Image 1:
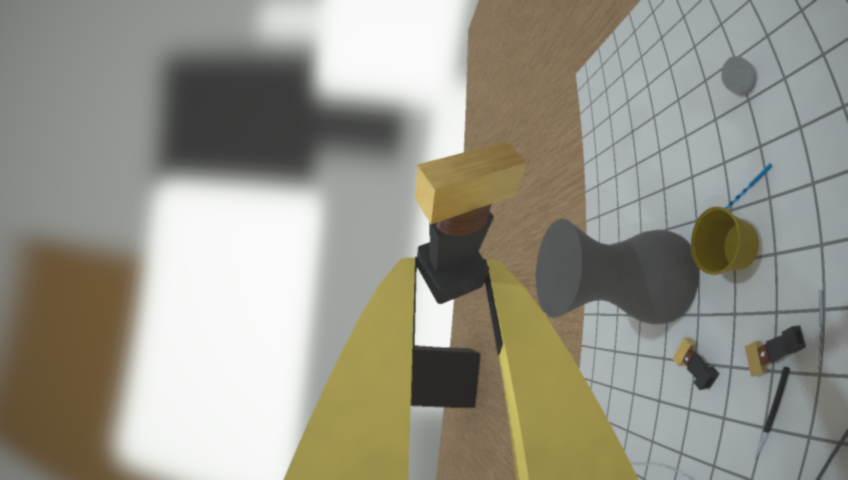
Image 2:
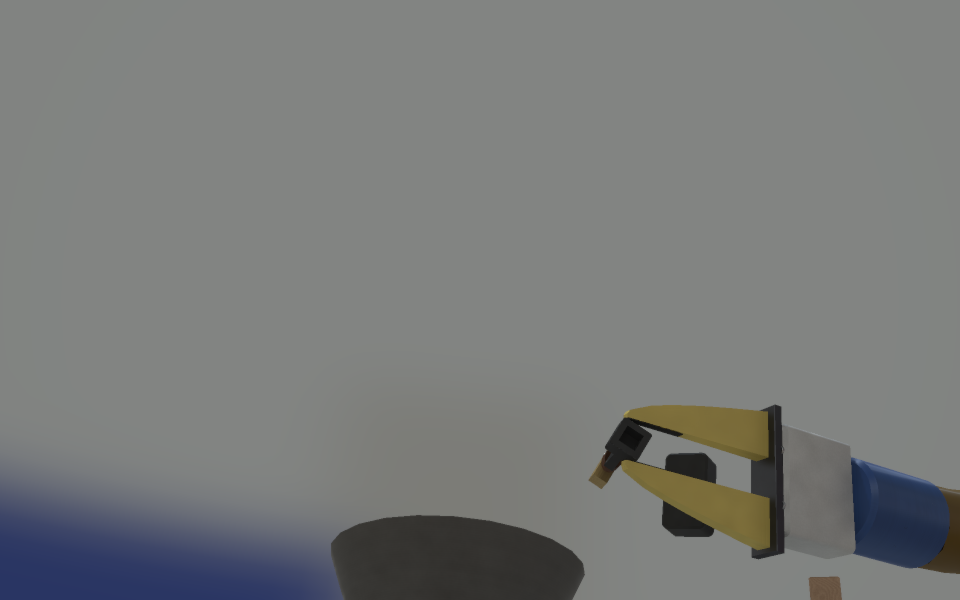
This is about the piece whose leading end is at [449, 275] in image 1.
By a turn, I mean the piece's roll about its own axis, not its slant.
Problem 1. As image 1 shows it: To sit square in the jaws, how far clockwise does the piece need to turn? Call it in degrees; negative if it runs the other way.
26.8
